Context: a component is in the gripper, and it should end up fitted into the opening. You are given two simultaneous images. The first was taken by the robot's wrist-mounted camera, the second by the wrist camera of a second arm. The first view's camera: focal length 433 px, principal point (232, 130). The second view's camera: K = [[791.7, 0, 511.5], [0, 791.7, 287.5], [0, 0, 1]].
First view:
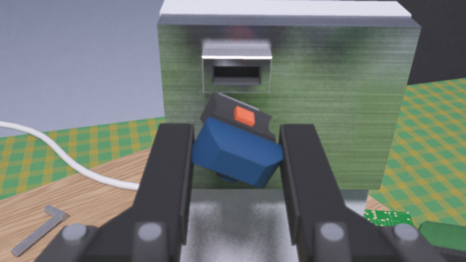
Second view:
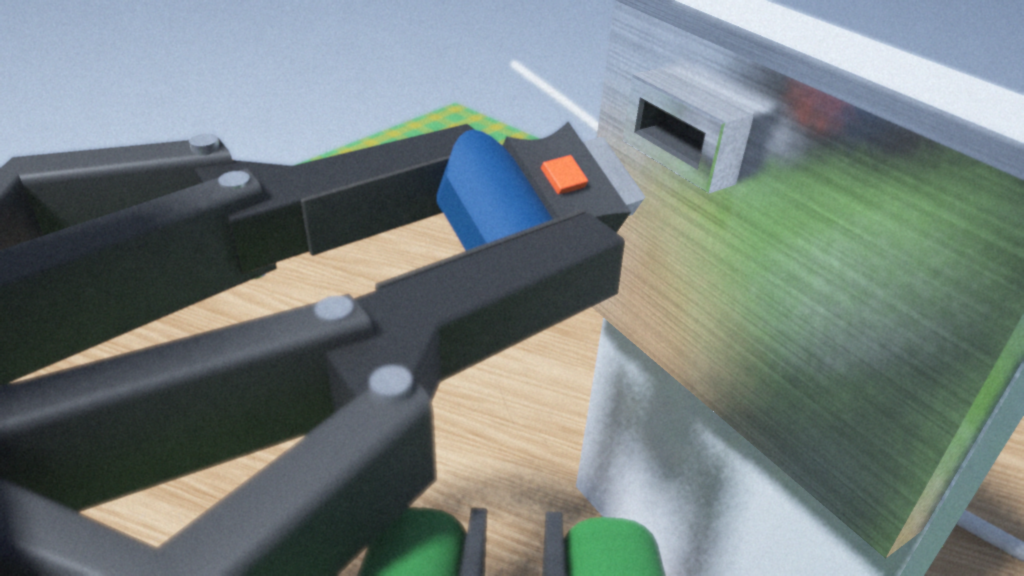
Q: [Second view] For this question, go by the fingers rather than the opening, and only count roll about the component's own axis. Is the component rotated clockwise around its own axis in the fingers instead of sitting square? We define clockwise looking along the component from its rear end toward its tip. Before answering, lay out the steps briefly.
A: Across its tip, its midline runs from (599, 146) to (640, 204)
Square in the fingers, that would run from (595, 158) to (645, 191)
So it's rolled about 25° clockwise
So: Yes

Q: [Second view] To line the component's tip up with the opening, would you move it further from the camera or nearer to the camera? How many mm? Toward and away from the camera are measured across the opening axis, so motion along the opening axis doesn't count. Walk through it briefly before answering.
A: The second view: tip at (619, 174), opening at (668, 132)
The first view: tip at (235, 106), opening at (236, 75)
Let g be the gap along the axis, d the offset away from the second view's camera, and s the offset downward in the second view
s ≈ 4.9 mm
In the second view it looks 10.0 mm out along the axis: 0.74 g + 0.68 d - 0.01 s = 10.0
In the first view it looks -0.8 mm across the axis (right is positive): -0.85 d + 0.52 s = -0.8
Solving: g = 10.0 mm, d = 3.9 mm
So: 3.9 mm nearer

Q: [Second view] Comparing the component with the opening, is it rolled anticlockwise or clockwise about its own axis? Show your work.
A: Across its tip, its midline runs from (599, 146) to (640, 204)
Matched to the opening, that would run from (595, 158) to (645, 191)
So it's rolled about 25° clockwise
So: Clockwise

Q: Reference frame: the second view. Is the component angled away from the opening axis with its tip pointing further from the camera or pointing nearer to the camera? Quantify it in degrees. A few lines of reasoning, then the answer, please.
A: If it were straight, the component would be seen about 52° from end-on
It's seen about 52° from end-on
Its rear end leans 52 - 52 = 0°
So: 0 degrees
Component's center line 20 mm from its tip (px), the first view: (236, 139)
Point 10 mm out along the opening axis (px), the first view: (237, 89)
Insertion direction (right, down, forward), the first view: [-0.01, -0.54, 0.84]
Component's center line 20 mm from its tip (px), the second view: (528, 201)
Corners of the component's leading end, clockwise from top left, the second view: (604, 137), (645, 196), (635, 211), (594, 153)
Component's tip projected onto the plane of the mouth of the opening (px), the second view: (660, 162)
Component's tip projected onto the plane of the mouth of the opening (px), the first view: (235, 91)
